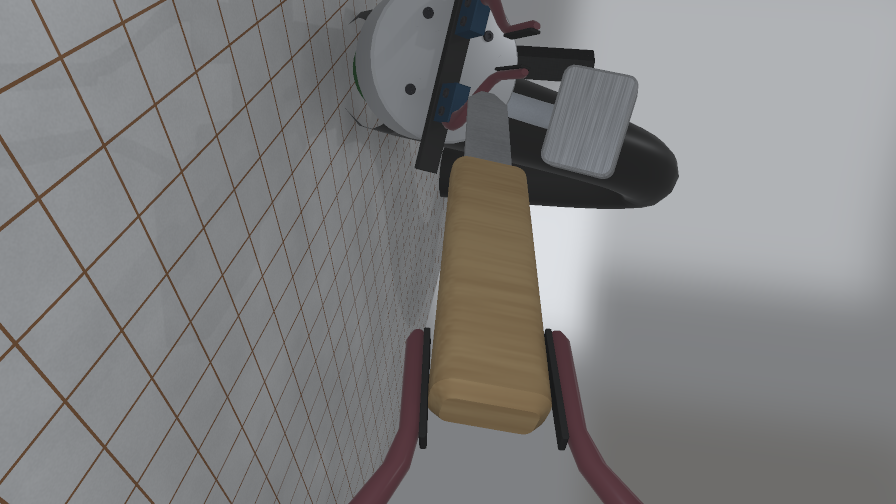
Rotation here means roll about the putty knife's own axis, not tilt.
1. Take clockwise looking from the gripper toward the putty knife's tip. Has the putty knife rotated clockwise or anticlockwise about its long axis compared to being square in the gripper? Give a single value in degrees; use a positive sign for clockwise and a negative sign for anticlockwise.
+11.9

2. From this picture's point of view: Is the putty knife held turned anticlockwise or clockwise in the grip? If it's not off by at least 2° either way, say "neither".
clockwise

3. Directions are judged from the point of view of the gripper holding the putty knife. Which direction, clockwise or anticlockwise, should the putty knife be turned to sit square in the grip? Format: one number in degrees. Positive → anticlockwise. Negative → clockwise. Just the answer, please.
+11.9

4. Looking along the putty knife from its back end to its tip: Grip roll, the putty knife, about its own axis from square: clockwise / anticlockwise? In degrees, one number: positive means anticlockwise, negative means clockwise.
-11.9
